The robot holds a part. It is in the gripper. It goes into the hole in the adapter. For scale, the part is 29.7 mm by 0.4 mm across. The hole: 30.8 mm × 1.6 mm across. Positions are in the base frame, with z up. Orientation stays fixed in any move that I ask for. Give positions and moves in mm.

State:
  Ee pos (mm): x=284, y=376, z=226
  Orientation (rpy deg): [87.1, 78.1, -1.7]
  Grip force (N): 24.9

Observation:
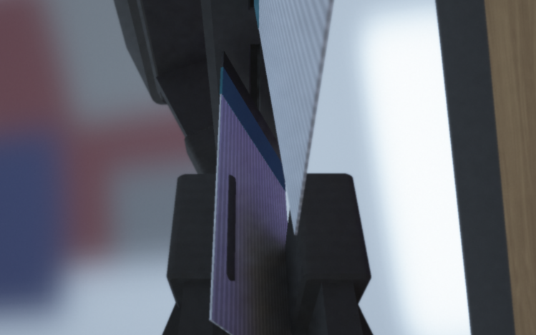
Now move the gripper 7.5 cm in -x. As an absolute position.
x=209, y=376, z=226
